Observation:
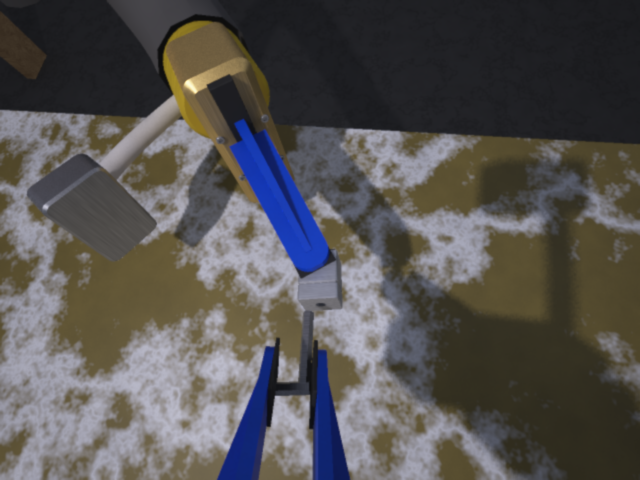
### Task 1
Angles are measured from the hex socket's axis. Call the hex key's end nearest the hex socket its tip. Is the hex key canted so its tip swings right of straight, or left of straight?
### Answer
Right
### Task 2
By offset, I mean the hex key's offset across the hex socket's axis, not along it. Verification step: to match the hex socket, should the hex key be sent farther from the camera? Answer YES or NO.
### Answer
YES
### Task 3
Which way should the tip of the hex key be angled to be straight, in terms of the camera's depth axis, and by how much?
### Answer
Toward the camera, 11°
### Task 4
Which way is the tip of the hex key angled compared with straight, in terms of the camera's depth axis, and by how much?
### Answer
Away from the camera, 11°
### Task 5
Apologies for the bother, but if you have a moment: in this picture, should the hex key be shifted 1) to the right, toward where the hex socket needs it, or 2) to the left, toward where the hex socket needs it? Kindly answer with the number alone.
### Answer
1
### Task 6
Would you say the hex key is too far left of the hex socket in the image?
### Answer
Yes
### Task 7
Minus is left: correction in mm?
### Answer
5 mm
